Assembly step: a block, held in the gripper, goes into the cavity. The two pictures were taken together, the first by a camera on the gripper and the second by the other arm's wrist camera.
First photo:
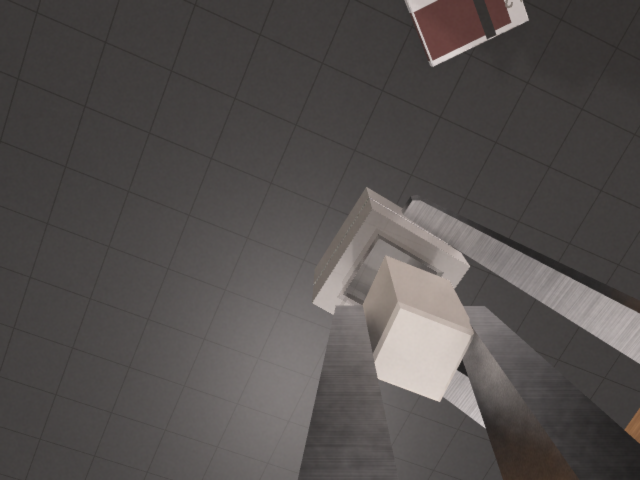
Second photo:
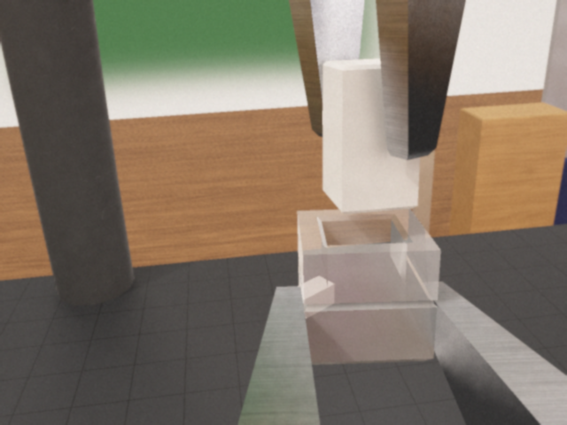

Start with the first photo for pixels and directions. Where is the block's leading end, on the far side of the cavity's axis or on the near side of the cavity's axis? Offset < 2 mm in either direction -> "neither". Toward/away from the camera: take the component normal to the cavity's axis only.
neither

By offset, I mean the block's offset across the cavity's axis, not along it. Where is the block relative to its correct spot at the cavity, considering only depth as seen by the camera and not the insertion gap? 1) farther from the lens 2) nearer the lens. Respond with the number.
1

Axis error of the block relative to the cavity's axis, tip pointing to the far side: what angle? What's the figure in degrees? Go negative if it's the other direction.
0.0

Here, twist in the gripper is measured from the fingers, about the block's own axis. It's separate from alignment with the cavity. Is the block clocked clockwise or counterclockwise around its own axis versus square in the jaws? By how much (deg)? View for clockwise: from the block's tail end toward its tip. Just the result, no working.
clockwise, 22.1 degrees

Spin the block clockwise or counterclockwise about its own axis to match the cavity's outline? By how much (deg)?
clockwise, 8.7 degrees

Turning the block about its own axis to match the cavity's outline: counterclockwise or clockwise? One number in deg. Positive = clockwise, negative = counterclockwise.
+8.7
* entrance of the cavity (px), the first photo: (390, 285)
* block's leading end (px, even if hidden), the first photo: (402, 297)
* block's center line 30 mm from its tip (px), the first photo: (417, 348)
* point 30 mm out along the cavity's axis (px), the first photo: (402, 331)
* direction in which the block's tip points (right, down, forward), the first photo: [0.02, -0.28, 0.96]
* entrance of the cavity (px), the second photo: (361, 228)
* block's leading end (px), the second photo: (367, 200)
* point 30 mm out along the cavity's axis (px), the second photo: (363, 110)
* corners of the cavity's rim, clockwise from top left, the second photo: (321, 217), (391, 215), (407, 241), (327, 243)
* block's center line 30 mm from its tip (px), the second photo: (370, 76)
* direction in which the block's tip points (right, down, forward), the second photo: [0.03, 0.95, 0.32]
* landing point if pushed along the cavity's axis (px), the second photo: (367, 231)
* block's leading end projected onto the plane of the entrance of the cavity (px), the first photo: (399, 286)
